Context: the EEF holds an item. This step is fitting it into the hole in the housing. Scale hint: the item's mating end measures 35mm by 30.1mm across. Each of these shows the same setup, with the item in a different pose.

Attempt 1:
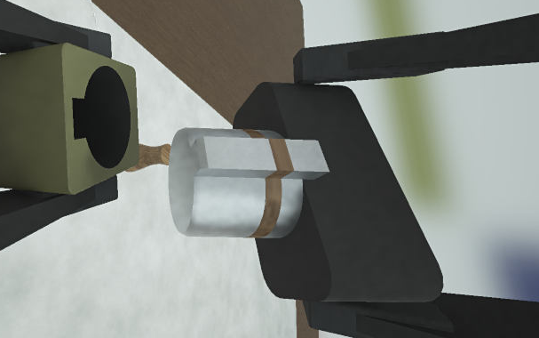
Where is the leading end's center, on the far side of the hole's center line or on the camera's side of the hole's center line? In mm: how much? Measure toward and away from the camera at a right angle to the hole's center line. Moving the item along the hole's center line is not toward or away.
0.2 mm to the camera's side
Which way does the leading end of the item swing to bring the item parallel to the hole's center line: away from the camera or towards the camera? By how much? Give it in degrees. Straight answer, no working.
28 degrees away
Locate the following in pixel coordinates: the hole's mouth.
[110, 117]
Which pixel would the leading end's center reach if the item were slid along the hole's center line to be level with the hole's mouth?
[110, 176]

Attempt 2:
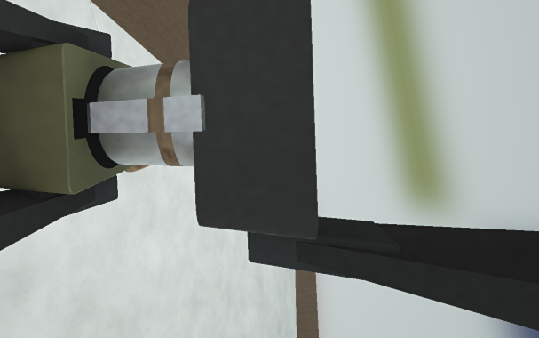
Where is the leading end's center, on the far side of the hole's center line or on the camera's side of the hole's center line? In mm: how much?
0.0 mm
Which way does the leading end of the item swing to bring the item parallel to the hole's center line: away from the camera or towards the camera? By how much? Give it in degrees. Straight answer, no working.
0 degrees
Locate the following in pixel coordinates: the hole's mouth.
[110, 117]
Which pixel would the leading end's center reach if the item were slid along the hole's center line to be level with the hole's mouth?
[110, 117]

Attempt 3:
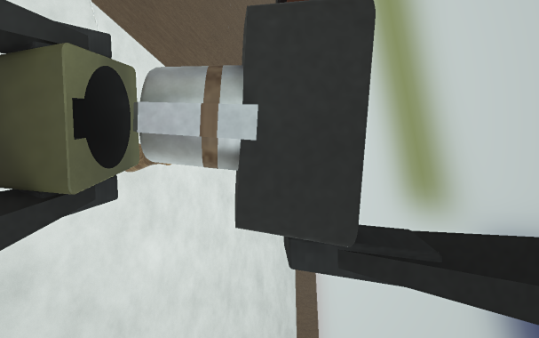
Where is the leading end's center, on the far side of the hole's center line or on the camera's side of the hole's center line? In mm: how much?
4.9 mm to the far side
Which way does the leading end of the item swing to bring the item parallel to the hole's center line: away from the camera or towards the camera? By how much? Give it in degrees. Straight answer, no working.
3 degrees away
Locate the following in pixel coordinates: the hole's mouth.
[110, 117]
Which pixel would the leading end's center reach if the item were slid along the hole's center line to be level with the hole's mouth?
[117, 116]

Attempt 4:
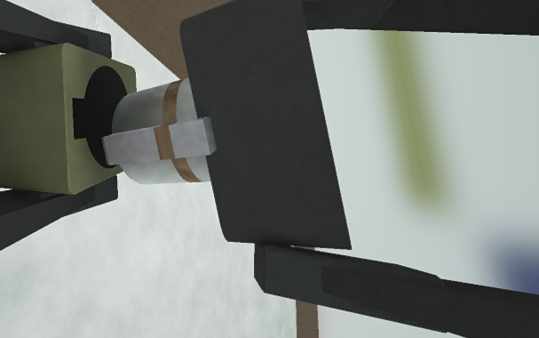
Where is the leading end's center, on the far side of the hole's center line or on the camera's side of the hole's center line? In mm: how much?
5.3 mm to the far side
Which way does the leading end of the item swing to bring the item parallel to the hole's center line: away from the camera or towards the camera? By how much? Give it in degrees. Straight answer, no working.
10 degrees towards
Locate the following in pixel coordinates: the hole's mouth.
[110, 117]
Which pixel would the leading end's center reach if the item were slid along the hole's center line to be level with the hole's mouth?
[118, 138]

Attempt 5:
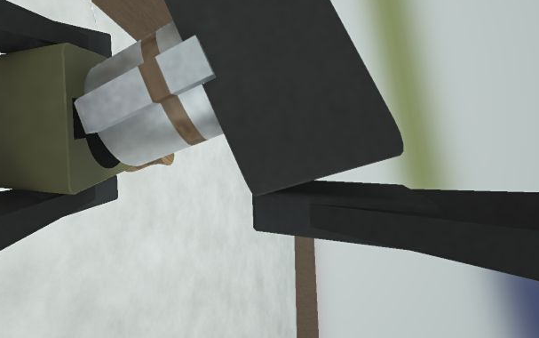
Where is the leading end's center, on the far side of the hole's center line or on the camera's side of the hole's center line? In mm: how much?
10.3 mm to the camera's side
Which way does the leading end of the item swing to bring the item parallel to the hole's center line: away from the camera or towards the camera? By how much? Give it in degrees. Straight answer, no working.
1 degree away
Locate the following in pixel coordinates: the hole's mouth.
[110, 117]
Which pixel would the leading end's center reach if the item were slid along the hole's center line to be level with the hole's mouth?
[94, 117]

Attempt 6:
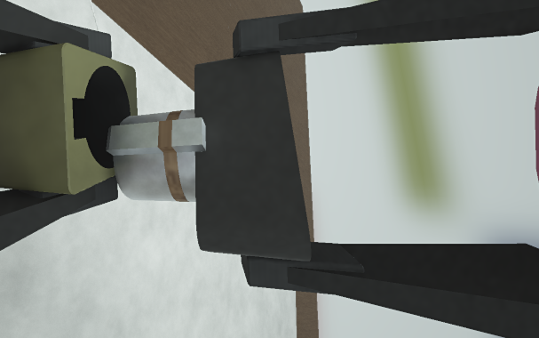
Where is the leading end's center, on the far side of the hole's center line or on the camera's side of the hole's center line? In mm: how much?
14.1 mm to the far side
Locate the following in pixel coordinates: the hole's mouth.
[110, 117]
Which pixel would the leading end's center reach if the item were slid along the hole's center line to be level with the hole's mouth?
[128, 157]

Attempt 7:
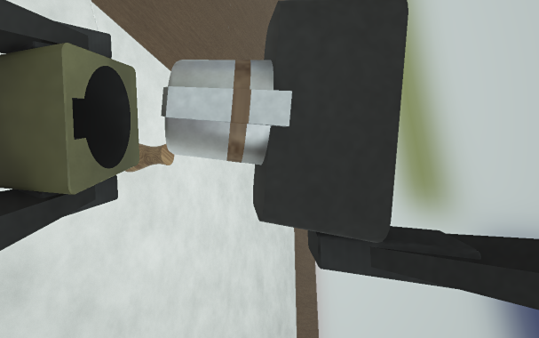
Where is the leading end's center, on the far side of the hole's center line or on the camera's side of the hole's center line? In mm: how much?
8.0 mm to the far side
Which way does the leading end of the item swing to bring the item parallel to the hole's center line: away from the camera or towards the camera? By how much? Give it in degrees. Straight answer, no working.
4 degrees away
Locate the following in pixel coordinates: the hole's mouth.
[110, 117]
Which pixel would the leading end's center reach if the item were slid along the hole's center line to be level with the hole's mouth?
[120, 110]

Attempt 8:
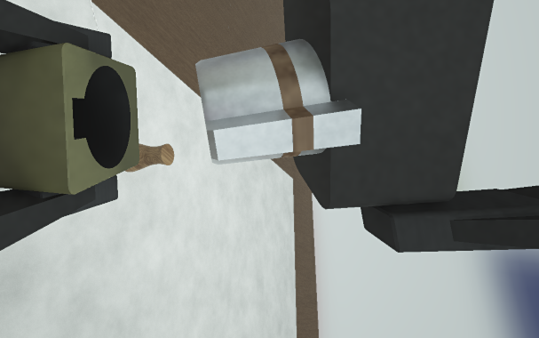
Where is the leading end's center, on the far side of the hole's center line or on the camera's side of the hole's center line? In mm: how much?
2.3 mm to the far side
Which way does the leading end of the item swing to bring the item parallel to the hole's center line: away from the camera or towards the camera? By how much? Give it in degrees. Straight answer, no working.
8 degrees away
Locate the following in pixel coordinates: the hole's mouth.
[110, 117]
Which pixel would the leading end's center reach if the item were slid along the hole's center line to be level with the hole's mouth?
[113, 117]
